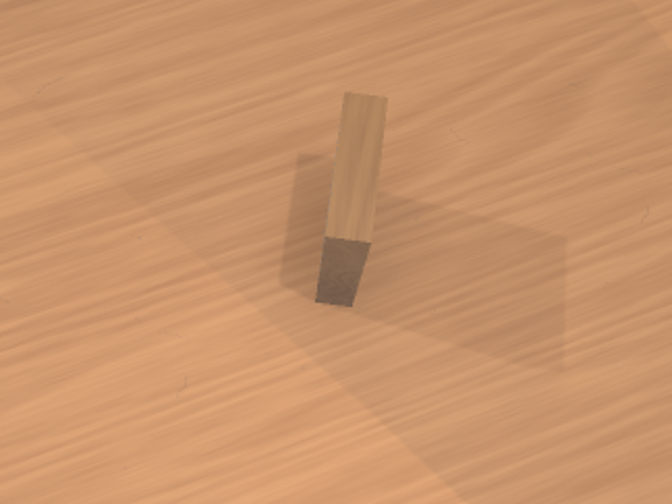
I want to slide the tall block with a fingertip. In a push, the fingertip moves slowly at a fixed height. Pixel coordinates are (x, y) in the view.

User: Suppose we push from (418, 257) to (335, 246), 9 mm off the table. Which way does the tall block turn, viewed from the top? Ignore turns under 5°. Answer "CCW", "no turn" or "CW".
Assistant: CW
